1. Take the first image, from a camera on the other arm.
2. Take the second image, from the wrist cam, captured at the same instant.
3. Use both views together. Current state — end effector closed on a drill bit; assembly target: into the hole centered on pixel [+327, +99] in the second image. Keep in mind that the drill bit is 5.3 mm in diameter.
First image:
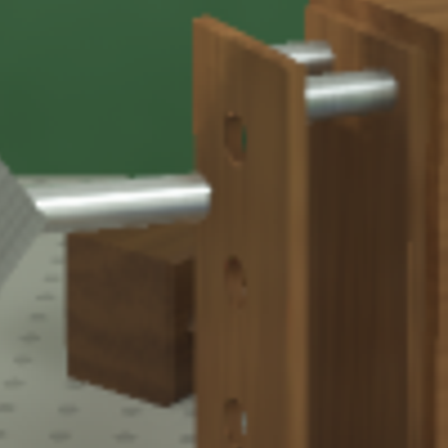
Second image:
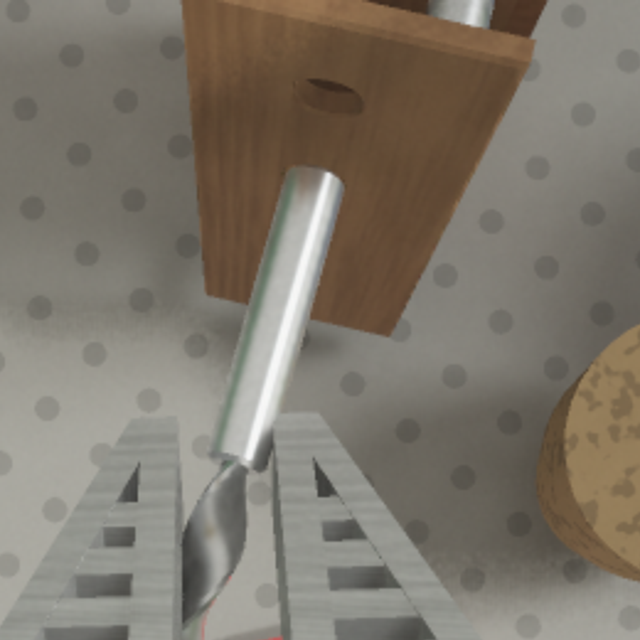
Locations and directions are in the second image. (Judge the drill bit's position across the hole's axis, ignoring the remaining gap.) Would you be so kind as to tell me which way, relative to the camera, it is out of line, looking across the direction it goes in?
Away from the camera

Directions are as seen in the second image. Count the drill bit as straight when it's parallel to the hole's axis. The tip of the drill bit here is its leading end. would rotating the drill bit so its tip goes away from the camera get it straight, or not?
no

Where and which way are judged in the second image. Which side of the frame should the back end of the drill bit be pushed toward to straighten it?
Right
